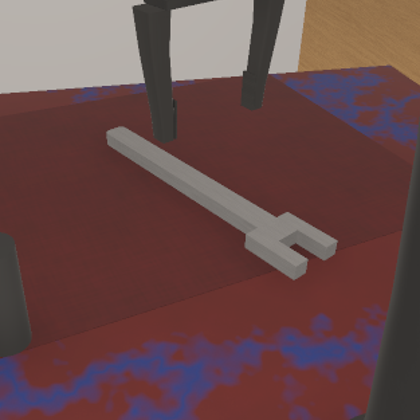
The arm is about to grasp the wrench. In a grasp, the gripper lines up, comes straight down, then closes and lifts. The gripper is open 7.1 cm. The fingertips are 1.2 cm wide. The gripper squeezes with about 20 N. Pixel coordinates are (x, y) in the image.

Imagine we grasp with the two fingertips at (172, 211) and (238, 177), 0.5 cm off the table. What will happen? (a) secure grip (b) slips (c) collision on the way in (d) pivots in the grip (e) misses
a
